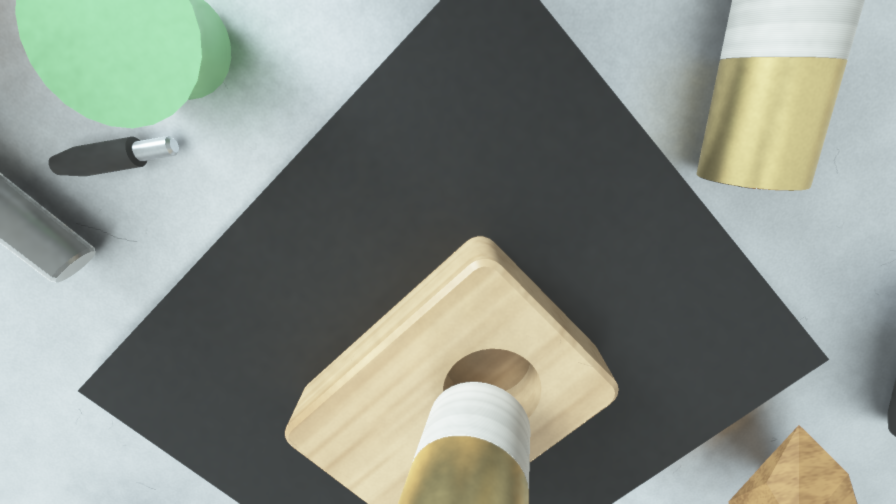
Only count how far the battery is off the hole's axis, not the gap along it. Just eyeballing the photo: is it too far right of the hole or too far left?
It's too far left.
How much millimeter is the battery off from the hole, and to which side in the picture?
4.4 mm to the left
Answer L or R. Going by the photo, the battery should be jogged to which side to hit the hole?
R
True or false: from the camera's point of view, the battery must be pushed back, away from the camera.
False
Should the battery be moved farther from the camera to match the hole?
No
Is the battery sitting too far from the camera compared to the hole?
Yes
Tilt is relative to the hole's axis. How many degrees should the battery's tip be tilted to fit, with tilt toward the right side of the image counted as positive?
-10°
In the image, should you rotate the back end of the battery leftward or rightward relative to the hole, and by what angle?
Rightward, 10°
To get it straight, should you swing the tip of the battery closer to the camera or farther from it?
closer
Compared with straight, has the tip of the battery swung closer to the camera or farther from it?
farther
